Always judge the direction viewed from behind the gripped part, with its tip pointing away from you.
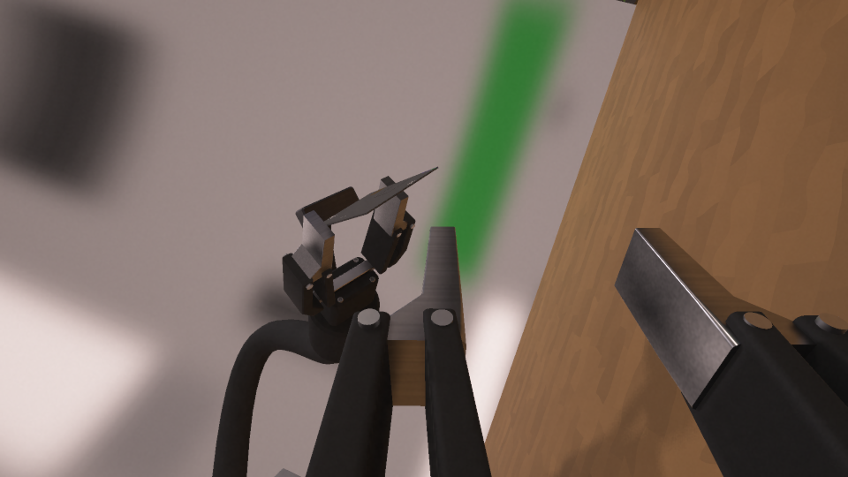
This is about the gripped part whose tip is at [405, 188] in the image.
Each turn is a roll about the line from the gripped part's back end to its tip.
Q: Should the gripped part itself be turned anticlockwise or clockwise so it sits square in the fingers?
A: anticlockwise
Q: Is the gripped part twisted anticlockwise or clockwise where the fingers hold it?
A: clockwise
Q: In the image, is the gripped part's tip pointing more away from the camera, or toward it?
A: toward
